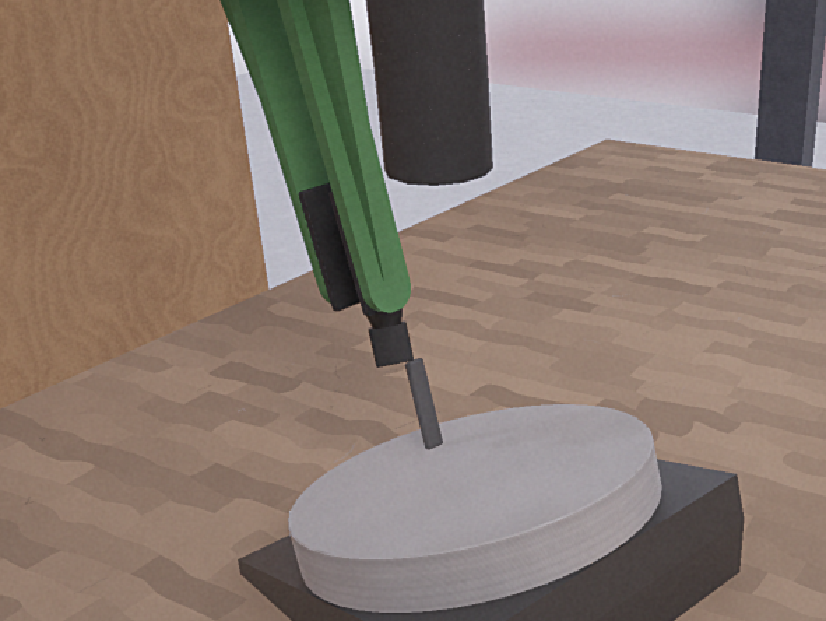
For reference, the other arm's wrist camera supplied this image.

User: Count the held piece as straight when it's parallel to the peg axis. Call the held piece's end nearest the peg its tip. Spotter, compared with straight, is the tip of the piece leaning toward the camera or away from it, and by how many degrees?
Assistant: Toward the camera, 5°

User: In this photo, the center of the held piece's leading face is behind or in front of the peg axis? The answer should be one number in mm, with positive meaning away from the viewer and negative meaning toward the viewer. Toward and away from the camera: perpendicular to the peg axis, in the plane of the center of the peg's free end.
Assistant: -9.1

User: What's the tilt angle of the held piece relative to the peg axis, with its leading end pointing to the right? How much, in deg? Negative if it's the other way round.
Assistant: -2

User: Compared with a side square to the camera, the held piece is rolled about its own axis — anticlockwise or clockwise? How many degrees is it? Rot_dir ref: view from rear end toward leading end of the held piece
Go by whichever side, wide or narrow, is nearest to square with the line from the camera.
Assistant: 1° clockwise

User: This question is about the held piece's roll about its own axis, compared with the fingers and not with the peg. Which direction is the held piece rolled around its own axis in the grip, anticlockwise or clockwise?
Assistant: clockwise

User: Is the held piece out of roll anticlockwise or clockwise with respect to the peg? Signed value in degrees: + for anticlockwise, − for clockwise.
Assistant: -31

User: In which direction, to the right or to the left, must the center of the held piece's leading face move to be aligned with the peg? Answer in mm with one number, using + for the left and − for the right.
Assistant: -4.6

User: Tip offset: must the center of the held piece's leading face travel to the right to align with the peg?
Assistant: yes
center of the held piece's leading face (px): (395, 362)
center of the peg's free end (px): (413, 360)
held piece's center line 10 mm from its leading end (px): (386, 323)
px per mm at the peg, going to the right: 3.9
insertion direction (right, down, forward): [0.18, 0.95, 0.26]
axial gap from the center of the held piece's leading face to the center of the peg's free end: 2.8 mm
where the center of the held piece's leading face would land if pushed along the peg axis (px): (397, 372)
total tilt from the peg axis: 5°
